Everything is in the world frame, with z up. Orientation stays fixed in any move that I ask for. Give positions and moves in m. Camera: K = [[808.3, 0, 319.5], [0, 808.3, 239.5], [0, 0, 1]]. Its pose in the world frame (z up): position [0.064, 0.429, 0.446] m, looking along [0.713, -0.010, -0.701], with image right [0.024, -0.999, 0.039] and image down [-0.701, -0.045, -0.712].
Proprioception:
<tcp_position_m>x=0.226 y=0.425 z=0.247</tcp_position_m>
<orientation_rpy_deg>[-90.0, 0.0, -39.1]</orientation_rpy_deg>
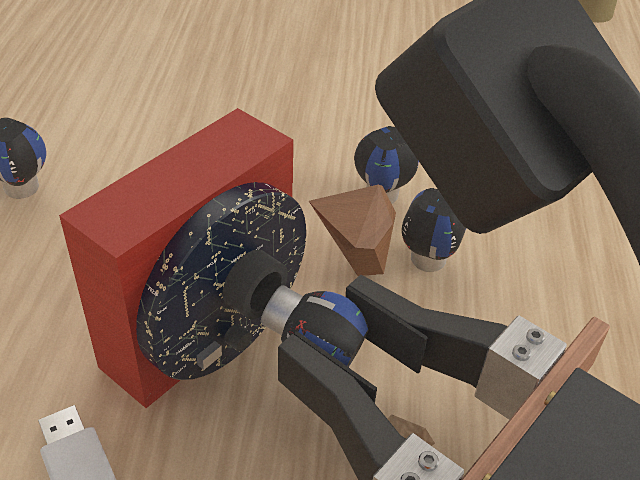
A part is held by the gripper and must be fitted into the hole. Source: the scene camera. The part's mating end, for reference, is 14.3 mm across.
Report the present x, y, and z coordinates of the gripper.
x=0.226 y=0.425 z=0.247
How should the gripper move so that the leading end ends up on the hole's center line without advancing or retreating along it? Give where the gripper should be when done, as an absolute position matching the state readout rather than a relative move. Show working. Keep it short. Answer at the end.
Now at x=0.226 y=0.425 z=0.247
Move by x=0.000 y=0.000 z=0.005
x: 0.226 + 0.000 = 0.226
y: 0.425 + 0.000 = 0.425
z: 0.247 + 0.005 = 0.252
Answer: x=0.226 y=0.425 z=0.252
